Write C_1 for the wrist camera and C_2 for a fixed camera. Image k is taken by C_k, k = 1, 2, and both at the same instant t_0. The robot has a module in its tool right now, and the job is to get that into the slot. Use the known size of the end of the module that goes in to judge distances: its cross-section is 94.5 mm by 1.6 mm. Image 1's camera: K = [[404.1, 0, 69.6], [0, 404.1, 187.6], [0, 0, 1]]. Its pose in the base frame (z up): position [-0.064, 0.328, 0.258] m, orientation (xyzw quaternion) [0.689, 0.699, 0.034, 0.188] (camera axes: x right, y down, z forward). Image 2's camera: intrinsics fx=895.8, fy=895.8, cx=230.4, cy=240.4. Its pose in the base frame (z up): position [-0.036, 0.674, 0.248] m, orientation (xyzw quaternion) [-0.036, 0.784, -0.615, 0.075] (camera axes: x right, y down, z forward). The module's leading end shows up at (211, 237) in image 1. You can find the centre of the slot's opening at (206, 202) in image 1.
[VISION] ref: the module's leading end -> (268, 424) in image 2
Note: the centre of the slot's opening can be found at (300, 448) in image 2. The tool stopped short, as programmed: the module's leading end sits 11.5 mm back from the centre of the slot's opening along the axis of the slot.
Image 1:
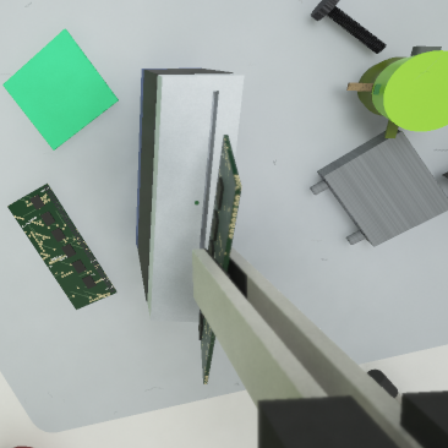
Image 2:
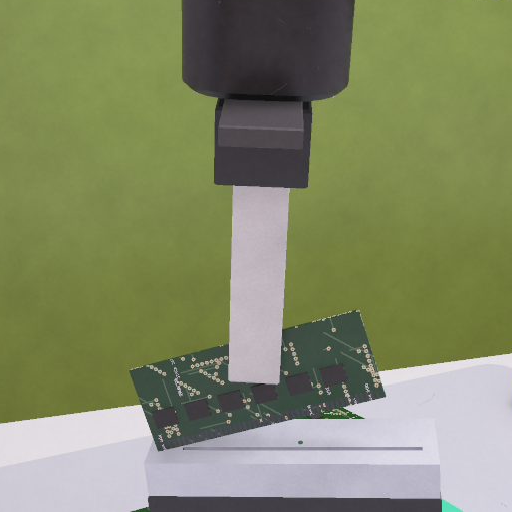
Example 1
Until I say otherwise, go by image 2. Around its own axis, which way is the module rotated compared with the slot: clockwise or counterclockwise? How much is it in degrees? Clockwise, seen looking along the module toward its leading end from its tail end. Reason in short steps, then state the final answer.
Across its leading end, its midline runs from (163, 449) to (379, 397)
Matched to the slot, that would run from (164, 448) to (379, 398)
So it's rolled about 1° counterclockwise
Answer: counterclockwise, 1°

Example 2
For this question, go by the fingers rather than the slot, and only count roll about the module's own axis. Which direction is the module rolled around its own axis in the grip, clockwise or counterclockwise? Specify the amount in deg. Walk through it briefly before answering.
Across its leading end, its midline runs from (163, 449) to (379, 397)
Square in the fingers, that would run from (163, 450) to (379, 396)
So it's rolled about 1° clockwise
Answer: clockwise, 1°

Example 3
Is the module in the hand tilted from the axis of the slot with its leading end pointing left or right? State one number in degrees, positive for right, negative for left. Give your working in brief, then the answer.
Leading end at (268, 424)
10 mm back along its center line: (261, 401)
If it were straight, that would be at (266, 402)
The difference has a component of 5.7 px left
At about 2.56 px/mm, that's 5.7 / 2.56 = 2.2 mm
Its tail end leans asin(2.2 / 10) = 13° that way, so its leading end points right
Answer: 13

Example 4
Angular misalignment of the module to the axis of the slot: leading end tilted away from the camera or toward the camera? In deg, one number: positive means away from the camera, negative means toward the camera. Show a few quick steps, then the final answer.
If it were straight, the module would be seen about 57° from end-on
It's seen about 68° from end-on
Its tail end leans 68 - 57 = 11° away from the camera, so its leading end points toward the camera
Answer: -11
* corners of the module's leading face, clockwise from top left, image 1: (222, 140), (227, 140), (202, 311), (199, 311)
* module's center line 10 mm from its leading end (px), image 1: (213, 253)
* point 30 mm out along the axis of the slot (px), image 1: (225, 230)
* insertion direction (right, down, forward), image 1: [0.08, -0.31, 0.95]
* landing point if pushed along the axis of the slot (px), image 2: (271, 449)
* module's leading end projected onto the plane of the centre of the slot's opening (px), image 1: (204, 226)

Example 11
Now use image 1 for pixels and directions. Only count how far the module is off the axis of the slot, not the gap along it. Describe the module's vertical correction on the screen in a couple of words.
Move it up

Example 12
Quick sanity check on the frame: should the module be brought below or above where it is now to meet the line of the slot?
Above
